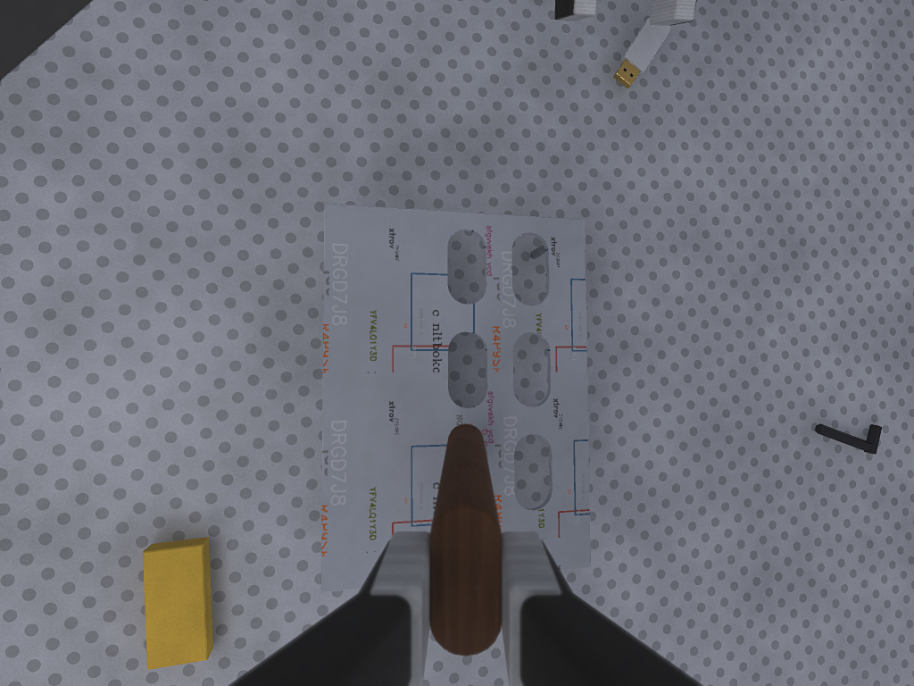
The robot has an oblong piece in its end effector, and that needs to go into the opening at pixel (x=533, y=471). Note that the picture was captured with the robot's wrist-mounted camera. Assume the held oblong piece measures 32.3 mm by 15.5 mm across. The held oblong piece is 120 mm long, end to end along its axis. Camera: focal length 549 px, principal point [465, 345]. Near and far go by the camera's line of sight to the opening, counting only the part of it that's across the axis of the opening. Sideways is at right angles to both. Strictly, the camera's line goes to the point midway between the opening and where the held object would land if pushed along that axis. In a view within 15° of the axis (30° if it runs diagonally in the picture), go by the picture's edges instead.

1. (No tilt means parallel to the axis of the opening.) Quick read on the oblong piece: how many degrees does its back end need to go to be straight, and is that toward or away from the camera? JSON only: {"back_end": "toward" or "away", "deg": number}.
{"back_end": "away", "deg": 9.7}
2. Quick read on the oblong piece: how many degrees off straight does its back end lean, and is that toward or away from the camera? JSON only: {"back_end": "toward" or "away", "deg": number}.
{"back_end": "toward", "deg": 9.7}
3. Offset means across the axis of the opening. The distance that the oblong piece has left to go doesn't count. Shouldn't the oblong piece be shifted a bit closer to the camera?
No
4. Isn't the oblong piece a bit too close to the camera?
Yes
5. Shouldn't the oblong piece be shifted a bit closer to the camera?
No
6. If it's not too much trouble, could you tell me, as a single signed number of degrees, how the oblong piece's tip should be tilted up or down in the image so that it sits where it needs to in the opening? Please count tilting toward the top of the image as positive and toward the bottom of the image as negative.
-9.2°
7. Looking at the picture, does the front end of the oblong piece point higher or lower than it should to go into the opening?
higher
